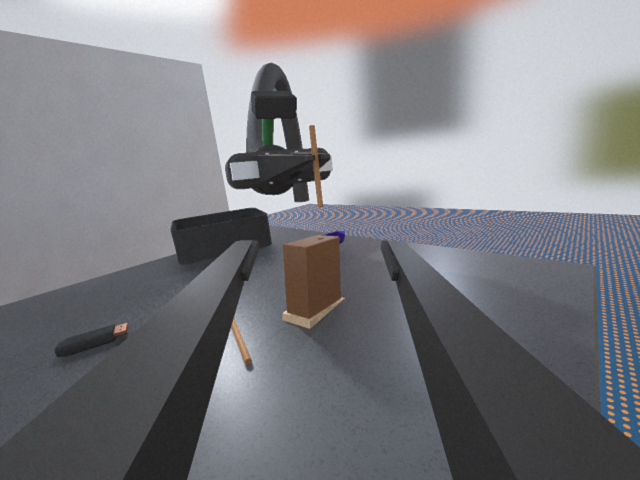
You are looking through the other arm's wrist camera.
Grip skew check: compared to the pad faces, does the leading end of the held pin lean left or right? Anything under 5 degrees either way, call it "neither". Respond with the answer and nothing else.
neither
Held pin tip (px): x=320, y=206
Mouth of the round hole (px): x=320, y=238
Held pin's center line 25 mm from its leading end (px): x=317, y=177
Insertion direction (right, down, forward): [0.04, 0.98, 0.18]
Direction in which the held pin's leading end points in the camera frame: [0.11, 0.97, 0.21]
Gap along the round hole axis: 27.9 mm
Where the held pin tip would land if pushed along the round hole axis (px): x=321, y=239
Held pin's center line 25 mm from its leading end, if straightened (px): x=319, y=176
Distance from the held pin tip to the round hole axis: 2.2 mm
